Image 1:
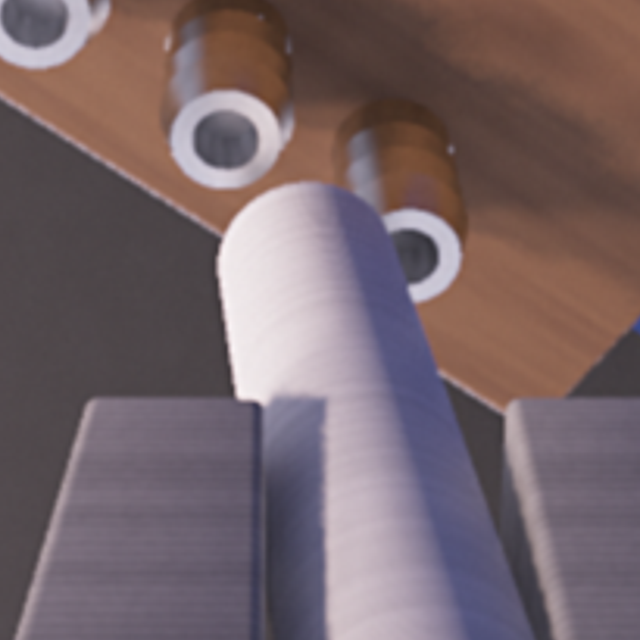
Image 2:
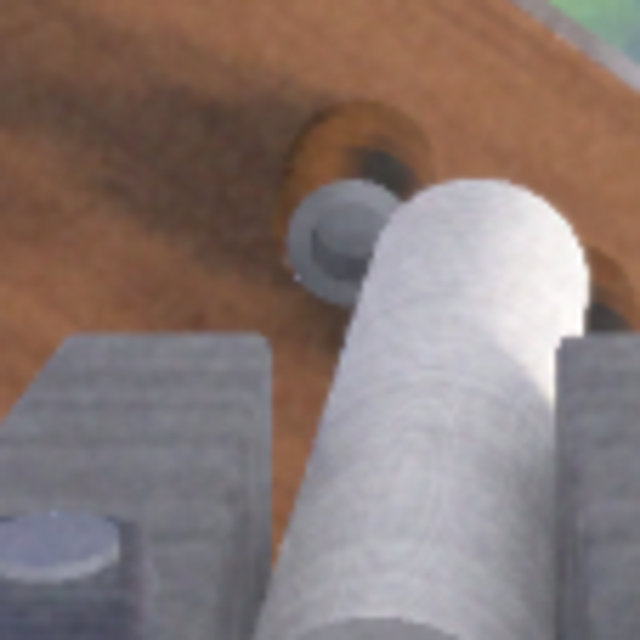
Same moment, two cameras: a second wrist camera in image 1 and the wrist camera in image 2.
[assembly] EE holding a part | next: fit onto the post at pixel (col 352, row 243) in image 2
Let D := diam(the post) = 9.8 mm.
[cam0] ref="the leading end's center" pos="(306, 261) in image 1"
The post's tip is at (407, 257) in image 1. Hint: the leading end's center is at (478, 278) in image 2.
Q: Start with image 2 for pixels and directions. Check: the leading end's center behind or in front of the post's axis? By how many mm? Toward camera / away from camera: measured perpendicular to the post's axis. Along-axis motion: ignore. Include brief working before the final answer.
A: Image 2: leading end at (478, 278), post at (352, 243)
Image 1: leading end at (306, 261), post at (407, 257)
Let g be the gap along the axis, d the offset away from image 2's camera, and s the offset to the right in image 2
s ≈ 7.4 mm
In image 2 it looks 1.1 mm out along the axis: 0.28 g + 0.96 d - 0.08 s = 1.1
In image 1 it looks -0.7 mm out along the axis: 0.52 g - 0.84 d - 0.17 s = -0.7
Solving: g = 2.7 mm, d = 1.0 mm
=> behind, 1.0 mm

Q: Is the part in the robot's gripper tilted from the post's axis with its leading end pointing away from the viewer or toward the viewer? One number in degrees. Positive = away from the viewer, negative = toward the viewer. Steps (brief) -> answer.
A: If it were straight, the part would be seen about 17° from end-on
It's seen about 22° from end-on
Its back end leans 22 - 17 = 5° away from the viewer, so its leading end points toward the viewer
=> -5

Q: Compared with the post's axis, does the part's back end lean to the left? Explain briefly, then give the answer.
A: Leading end at (478, 278)
30 mm back along its center line: (430, 521)
If it were straight, that would be at (486, 473)
The difference has a component of 53.4 px to the left
At about 21.83 px/mm, that's 53.4 / 21.83 = 2.4 mm
Its back end leans asin(2.4 / 30) = 5° that way, so its leading end points to the right
=> yes
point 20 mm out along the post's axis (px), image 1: (432, 425)
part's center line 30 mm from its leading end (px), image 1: (368, 508)
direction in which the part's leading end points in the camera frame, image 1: [-0.08, -0.29, 0.95]
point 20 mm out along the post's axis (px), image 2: (337, 355)
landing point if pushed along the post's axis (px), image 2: (477, 264)
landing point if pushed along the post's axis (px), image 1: (305, 241)

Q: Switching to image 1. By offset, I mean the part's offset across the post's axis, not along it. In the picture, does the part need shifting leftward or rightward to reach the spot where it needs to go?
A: It needs shifting rightward.

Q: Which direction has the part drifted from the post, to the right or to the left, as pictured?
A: It has drifted to the left.
